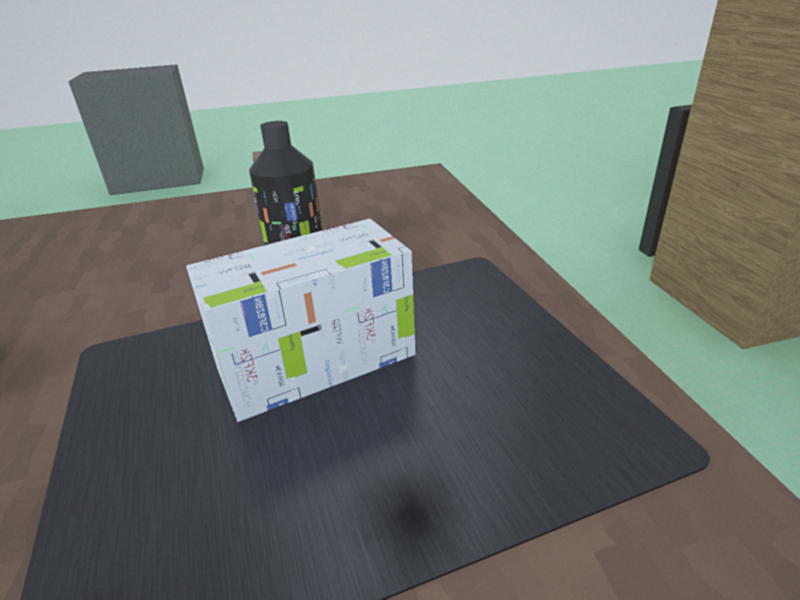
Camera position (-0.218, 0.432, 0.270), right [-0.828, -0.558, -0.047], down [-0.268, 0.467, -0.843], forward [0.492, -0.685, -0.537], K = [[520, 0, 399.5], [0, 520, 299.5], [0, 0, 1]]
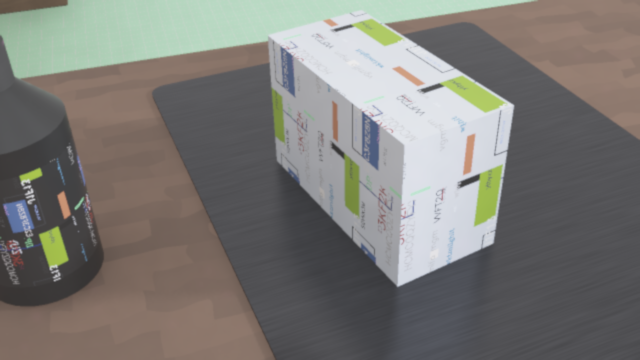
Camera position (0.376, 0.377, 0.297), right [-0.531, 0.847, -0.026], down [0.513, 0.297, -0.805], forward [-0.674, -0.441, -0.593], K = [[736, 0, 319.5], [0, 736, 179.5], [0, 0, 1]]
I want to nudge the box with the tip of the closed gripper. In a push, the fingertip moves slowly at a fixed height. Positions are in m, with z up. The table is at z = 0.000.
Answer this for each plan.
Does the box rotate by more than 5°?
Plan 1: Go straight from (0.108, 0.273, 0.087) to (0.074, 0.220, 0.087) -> Yes
